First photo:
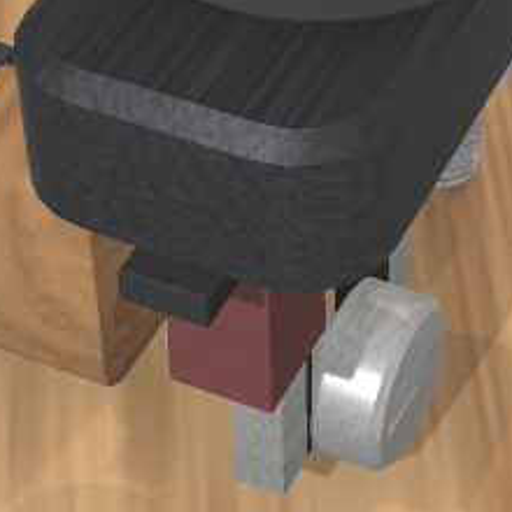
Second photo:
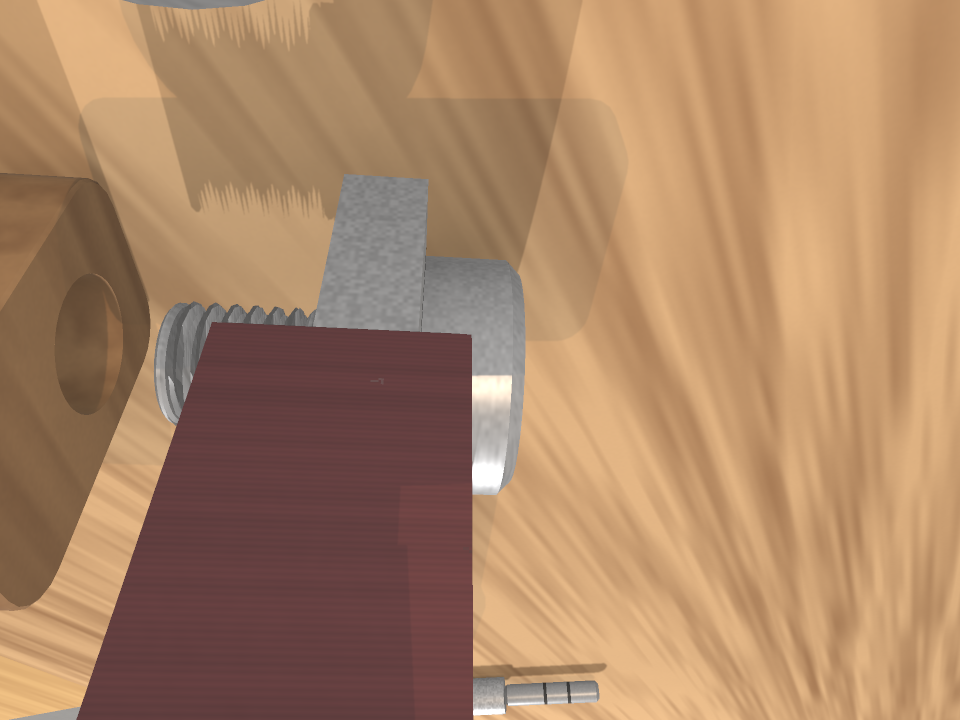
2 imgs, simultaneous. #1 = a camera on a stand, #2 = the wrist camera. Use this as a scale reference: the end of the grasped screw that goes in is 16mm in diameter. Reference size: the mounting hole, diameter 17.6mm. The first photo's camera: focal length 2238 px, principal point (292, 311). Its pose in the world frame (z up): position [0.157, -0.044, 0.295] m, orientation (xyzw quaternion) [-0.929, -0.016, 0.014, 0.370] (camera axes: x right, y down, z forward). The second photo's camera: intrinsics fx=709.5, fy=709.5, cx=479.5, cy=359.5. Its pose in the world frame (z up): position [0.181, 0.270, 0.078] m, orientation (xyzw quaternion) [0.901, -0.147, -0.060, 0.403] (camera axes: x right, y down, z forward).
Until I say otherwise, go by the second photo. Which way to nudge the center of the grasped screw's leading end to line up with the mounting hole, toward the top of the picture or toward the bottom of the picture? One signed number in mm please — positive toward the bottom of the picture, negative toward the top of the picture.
-1.9
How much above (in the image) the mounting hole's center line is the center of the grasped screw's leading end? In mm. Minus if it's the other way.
-1.9
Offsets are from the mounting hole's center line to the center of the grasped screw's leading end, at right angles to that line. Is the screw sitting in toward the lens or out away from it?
out
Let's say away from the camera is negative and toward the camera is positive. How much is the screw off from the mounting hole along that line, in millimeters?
-1.3 mm
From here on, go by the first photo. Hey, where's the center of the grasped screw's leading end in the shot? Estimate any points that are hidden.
(183, 309)
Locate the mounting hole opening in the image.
(138, 286)
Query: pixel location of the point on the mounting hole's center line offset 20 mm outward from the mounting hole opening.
(242, 321)
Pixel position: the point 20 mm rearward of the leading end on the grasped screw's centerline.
(288, 345)
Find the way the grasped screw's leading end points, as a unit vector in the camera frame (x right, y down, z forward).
[-0.90, -0.30, 0.30]
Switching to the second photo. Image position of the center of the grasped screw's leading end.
(176, 362)
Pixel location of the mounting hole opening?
(92, 344)
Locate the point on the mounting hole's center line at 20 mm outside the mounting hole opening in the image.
(255, 351)
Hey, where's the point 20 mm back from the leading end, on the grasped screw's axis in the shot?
(335, 369)
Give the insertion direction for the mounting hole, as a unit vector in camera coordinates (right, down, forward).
[-1.00, -0.05, -0.07]
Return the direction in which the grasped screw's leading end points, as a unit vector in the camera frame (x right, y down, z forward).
[-1.00, -0.05, -0.07]
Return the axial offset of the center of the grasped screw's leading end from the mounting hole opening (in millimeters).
9.8
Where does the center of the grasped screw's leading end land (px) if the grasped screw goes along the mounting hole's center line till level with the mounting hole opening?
(96, 359)
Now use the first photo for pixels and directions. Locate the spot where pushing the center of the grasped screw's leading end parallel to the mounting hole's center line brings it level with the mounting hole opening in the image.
(132, 292)
